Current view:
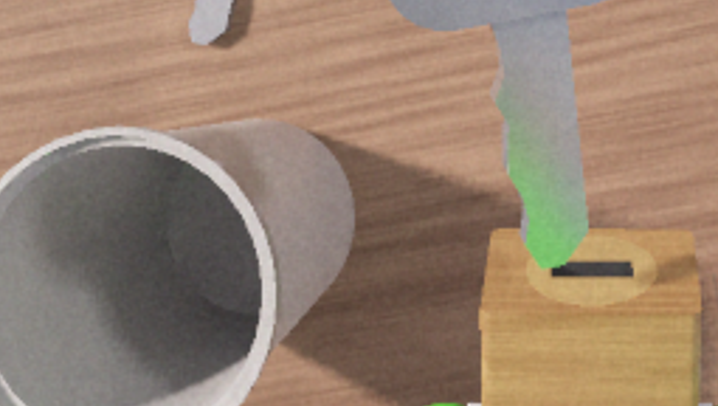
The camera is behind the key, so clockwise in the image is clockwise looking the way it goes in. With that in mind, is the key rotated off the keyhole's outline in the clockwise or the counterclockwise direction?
It's rotated off in the counterclockwise direction.

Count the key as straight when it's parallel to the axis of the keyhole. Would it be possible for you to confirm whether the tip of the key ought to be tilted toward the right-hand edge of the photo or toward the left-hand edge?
It ought to be tilted toward the left-hand edge.

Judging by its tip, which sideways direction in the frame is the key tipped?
Right

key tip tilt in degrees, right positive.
6

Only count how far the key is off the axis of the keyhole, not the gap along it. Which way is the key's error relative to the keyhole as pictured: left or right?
Left

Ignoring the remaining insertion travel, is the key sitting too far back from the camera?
No.

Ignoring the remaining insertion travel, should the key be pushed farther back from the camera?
Yes.

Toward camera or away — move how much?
8.0 mm away from the camera.
